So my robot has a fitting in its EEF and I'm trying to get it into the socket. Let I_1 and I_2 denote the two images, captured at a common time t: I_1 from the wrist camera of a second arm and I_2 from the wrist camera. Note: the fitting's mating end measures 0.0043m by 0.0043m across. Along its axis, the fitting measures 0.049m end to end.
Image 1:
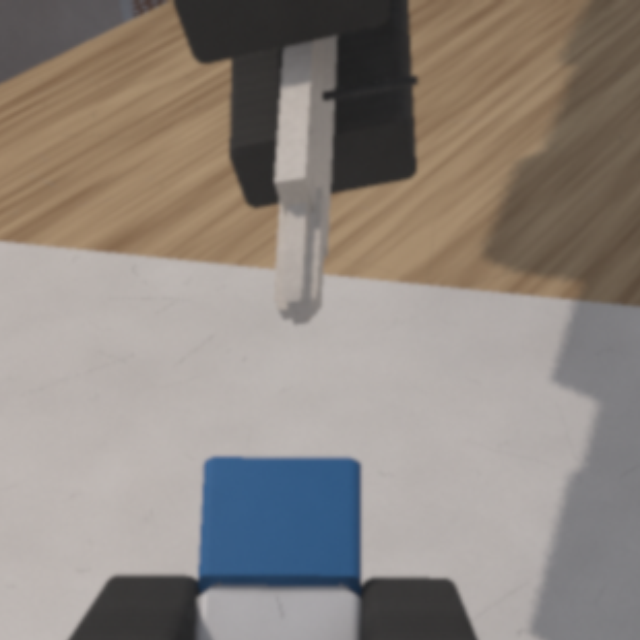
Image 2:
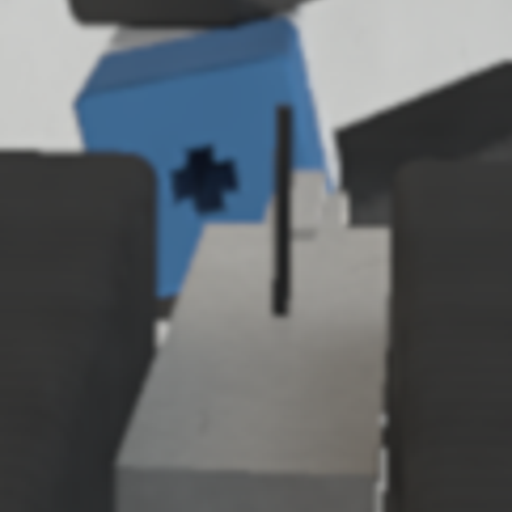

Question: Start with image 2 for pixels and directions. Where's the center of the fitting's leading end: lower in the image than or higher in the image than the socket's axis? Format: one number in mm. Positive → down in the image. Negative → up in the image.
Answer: -3
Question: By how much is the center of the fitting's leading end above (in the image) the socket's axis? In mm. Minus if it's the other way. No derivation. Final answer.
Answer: 3
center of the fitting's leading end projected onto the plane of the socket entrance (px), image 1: (294, 450)
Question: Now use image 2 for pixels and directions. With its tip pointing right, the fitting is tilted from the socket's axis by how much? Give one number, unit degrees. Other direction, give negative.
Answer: 0.9
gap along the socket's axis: 16 mm
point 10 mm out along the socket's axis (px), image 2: (189, 221)
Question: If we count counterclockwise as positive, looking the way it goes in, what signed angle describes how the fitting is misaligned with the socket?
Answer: -12.9°
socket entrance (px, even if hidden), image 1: (284, 498)
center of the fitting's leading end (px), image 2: (310, 202)
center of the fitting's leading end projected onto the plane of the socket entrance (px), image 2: (318, 140)
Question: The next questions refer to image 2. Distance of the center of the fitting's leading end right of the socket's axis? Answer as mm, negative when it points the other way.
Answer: 8
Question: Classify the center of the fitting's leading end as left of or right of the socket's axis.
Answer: right
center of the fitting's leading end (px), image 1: (297, 313)
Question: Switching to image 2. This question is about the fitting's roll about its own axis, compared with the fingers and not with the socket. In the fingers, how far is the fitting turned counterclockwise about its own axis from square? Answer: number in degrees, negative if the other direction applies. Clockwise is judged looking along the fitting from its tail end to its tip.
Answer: 0.0
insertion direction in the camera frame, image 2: [0.01, -0.33, 0.94]
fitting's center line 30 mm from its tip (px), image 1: (309, 86)
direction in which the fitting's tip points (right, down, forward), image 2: [0.03, -0.31, 0.95]
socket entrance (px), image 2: (202, 180)
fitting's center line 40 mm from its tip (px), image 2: (262, 427)
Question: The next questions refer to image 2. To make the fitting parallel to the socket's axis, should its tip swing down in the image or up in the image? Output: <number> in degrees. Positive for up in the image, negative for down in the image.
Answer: 1.4
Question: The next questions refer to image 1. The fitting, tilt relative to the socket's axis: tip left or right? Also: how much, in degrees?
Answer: left, 1.6°
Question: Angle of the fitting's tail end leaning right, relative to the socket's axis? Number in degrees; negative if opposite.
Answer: 1.6
